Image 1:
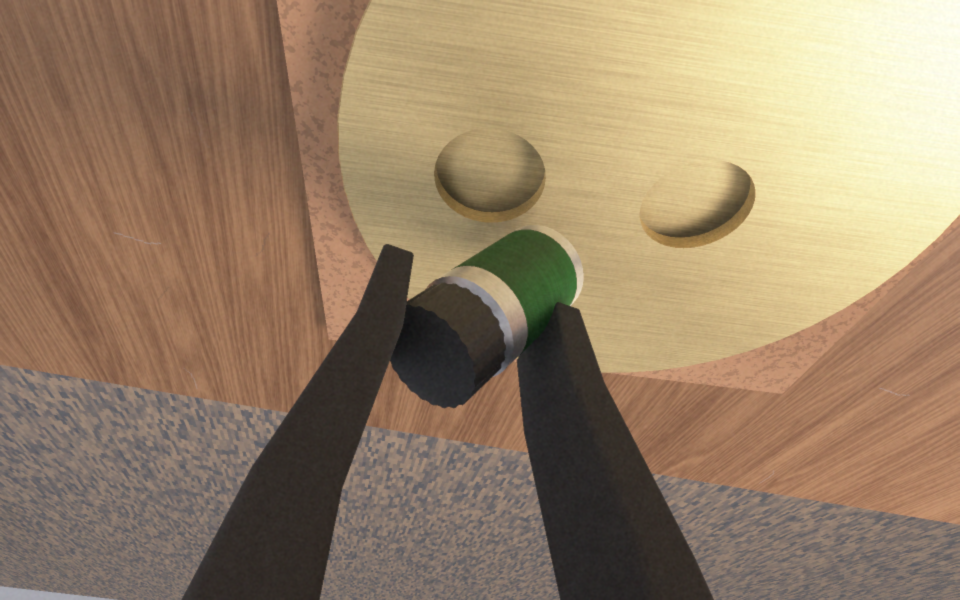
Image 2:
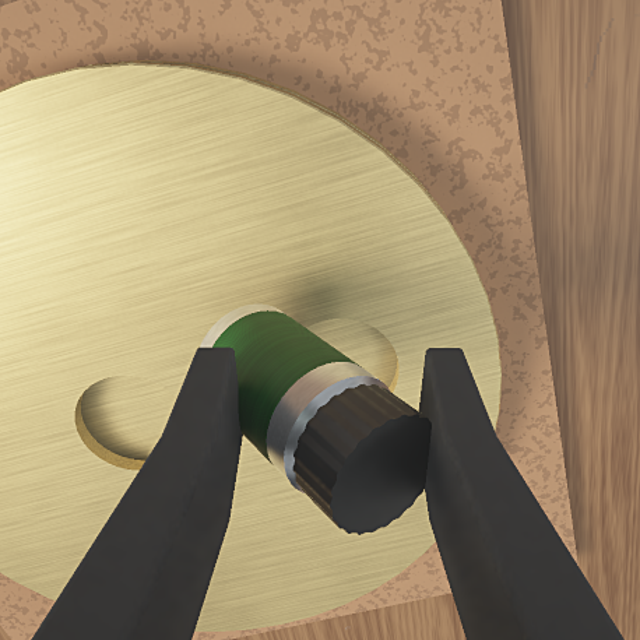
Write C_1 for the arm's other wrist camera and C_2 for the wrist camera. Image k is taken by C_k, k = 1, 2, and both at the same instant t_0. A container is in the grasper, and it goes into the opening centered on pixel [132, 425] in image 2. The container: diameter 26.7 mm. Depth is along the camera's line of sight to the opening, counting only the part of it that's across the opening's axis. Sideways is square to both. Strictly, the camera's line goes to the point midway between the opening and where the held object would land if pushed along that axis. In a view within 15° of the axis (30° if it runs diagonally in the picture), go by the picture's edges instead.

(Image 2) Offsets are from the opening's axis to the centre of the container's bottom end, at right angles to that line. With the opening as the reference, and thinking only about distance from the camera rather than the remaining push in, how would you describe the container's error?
Closer to the camera than the target

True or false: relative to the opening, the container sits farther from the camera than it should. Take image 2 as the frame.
False

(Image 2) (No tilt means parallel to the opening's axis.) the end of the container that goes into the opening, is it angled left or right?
left

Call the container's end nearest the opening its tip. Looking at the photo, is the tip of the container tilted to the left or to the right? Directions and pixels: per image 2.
To the left.

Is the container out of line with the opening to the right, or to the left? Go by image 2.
right

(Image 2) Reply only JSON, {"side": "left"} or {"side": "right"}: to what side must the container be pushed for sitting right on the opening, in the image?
{"side": "left"}

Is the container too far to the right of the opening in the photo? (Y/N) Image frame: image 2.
Y
